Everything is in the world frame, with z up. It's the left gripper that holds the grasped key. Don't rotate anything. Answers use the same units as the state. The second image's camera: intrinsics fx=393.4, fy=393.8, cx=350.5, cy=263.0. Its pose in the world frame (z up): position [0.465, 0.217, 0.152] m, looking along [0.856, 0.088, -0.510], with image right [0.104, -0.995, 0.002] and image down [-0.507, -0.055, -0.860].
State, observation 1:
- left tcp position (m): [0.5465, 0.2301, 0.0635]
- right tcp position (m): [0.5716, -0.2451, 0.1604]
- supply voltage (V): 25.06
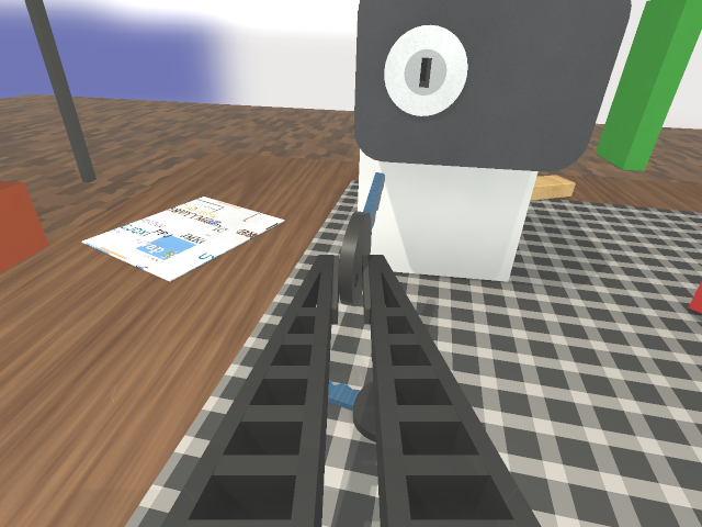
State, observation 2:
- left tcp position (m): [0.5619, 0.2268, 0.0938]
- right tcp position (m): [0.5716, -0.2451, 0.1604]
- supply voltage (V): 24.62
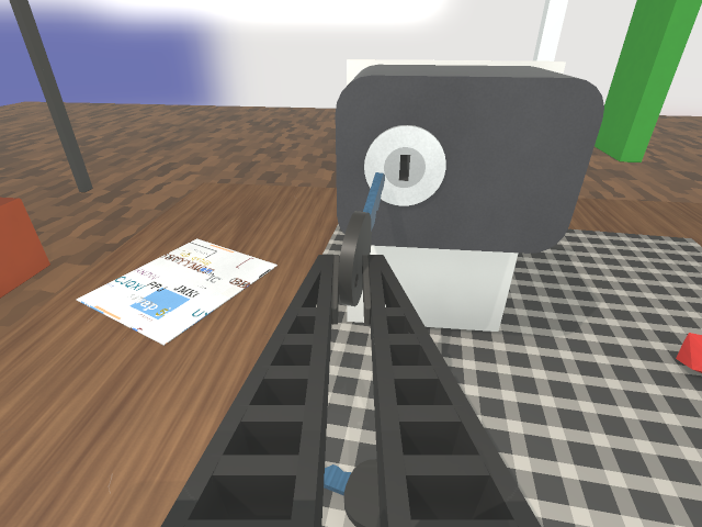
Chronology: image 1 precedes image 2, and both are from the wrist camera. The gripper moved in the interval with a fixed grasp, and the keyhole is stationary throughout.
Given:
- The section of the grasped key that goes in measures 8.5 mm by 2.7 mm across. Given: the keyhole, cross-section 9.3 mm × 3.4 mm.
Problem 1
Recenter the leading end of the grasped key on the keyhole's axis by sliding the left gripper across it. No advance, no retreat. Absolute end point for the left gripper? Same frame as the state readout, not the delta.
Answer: [0.5619, 0.2188, 0.0964]
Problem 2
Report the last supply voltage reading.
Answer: 24.62 V
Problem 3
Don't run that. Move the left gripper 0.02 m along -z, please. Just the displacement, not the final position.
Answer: [0.0000, 0.0000, -0.0200]
